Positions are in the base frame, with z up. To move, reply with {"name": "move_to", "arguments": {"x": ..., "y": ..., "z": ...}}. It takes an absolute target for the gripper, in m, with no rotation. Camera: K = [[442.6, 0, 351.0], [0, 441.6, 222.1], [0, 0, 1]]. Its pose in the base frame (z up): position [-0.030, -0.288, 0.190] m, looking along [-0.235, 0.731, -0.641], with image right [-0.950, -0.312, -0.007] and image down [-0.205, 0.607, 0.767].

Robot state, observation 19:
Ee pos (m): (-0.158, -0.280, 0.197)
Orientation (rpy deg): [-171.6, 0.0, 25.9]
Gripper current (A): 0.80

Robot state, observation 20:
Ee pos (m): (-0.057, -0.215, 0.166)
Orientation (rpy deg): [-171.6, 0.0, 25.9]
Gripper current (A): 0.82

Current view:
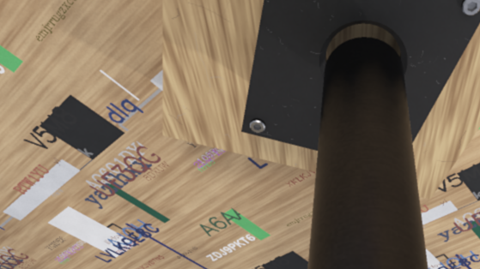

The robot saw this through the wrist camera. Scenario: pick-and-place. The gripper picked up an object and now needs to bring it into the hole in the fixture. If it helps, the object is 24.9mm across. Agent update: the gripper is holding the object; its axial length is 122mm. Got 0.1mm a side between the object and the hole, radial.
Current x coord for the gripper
-0.057

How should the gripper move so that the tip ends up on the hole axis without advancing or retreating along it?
{"name": "move_to", "arguments": {"x": -0.057, "y": -0.214, "z": 0.166}}

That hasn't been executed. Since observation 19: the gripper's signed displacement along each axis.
(0.101, 0.065, -0.031)

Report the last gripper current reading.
0.82 A
